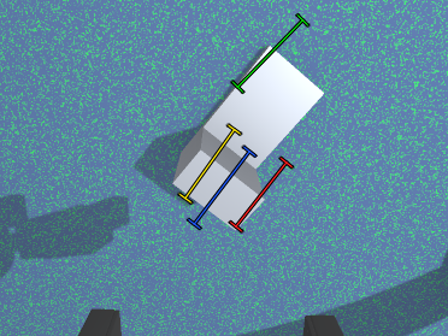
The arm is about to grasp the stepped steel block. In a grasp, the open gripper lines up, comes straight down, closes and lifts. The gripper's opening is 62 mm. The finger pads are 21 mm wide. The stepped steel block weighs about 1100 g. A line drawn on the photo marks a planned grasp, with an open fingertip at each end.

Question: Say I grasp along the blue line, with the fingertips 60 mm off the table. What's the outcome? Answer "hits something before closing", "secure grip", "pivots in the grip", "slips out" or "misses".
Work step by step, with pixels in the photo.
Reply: Open fingertips: [194, 224] and [249, 151]
Way in: clear.
The fingers overlap it by 10 mm from their tips.
Width at the pads: 29 mm
Once gripped, the pads press on it head-on.
Weight: about 1100 g
Center of mass: [230, 156], 14 mm horizontally from the middle of where it's gripped
The pads can hold that.
Answer: secure grip
